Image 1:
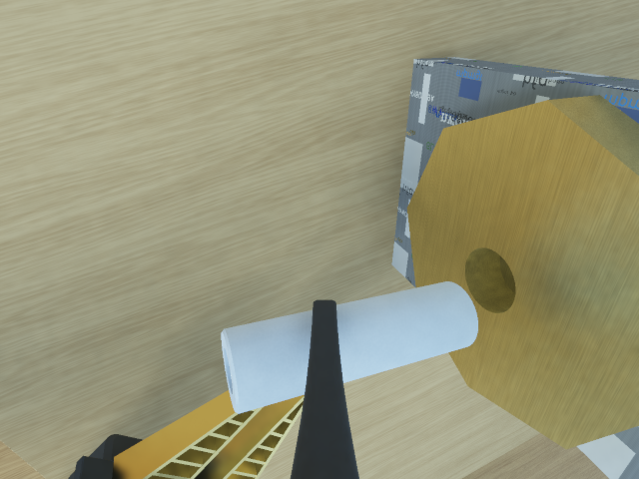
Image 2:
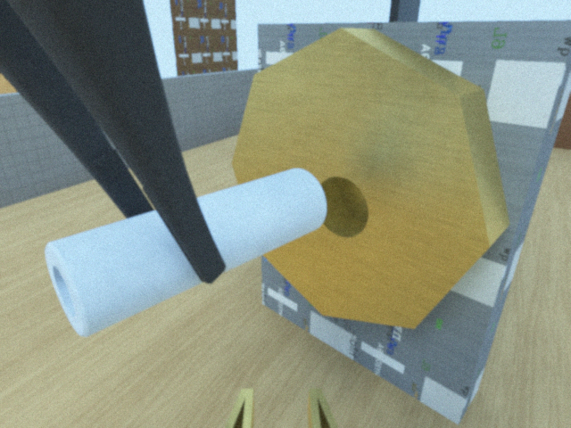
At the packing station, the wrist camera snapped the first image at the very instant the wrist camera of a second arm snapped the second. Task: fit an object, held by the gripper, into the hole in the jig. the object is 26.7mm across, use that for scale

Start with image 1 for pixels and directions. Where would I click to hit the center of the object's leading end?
[453, 314]
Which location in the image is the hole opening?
[488, 280]
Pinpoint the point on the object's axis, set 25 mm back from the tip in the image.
[400, 327]
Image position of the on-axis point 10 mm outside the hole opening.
[470, 285]
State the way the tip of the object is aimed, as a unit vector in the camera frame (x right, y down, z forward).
[0.93, -0.14, 0.35]
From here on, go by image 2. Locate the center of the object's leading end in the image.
[301, 200]
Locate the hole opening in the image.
[340, 207]
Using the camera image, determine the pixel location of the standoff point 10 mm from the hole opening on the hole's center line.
[327, 213]
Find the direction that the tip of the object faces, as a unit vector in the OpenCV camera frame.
[0.72, -0.29, 0.64]
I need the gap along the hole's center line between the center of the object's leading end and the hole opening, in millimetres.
29.4
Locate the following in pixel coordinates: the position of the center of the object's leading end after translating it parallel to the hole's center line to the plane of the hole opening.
[342, 182]
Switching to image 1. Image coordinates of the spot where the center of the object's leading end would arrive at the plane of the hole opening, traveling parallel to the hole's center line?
[509, 297]
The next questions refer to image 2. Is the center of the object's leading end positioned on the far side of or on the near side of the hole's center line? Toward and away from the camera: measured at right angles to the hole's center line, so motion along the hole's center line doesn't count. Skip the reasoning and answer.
Near side
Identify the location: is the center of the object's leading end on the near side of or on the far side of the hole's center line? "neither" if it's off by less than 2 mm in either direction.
Near side
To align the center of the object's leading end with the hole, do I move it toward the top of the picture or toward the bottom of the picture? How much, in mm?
10.2 mm down
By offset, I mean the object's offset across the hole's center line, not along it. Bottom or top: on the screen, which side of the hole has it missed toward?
top
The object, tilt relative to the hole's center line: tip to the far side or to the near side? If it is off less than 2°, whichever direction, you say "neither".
Near side
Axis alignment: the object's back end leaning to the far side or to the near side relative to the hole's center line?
Far side
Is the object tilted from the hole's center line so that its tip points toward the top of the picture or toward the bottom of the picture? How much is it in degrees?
2° down
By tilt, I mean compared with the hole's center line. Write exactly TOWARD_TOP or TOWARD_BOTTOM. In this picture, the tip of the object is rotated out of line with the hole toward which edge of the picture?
TOWARD_BOTTOM
